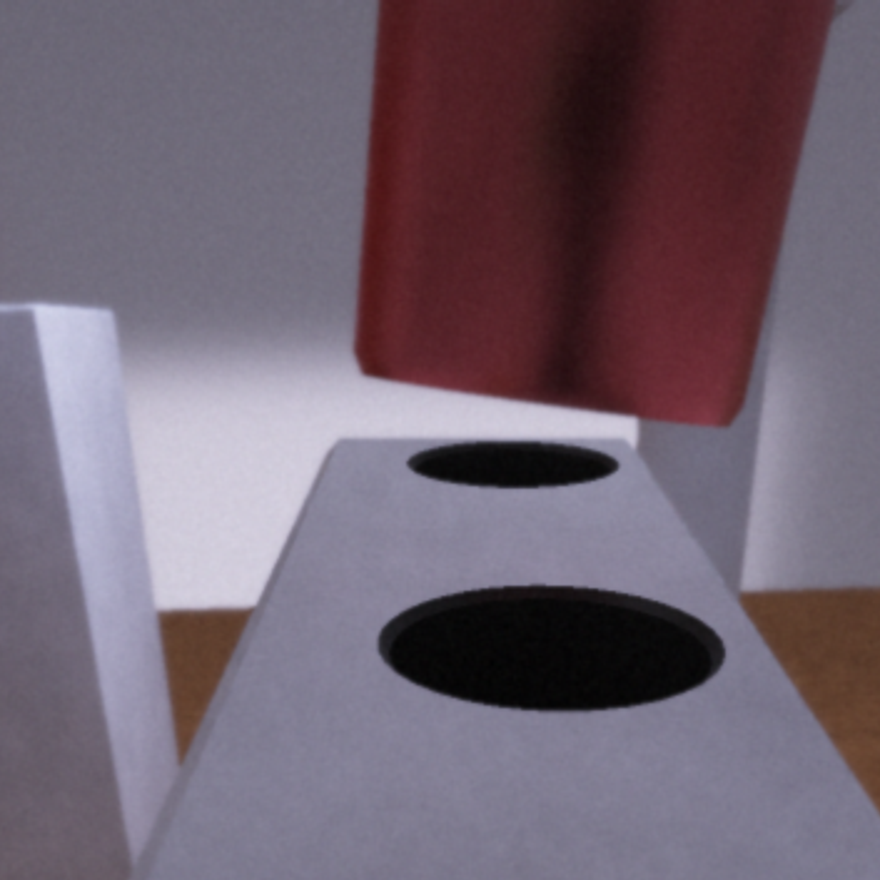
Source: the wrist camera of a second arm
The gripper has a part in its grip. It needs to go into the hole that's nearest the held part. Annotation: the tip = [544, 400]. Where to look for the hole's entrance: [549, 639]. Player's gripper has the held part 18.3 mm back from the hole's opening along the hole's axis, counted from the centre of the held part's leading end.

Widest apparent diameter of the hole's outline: 323 px
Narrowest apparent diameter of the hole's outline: 117 px
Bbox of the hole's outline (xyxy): [389, 588, 712, 705]
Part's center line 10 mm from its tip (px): [573, 208]
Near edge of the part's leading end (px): [545, 406]
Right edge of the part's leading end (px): [727, 426]
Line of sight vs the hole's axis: 70 degrees
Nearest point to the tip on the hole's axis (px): [563, 379]
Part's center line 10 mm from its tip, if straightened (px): [553, 206]
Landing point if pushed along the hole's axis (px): [532, 681]
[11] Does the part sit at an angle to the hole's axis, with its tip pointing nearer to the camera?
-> Yes
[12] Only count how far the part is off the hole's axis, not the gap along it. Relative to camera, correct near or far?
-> Far
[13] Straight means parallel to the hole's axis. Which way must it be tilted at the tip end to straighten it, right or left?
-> right
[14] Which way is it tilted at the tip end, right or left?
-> left
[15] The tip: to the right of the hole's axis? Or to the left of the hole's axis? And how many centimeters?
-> 0.11 cm left
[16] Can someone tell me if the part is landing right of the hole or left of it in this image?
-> It's landing left of it.
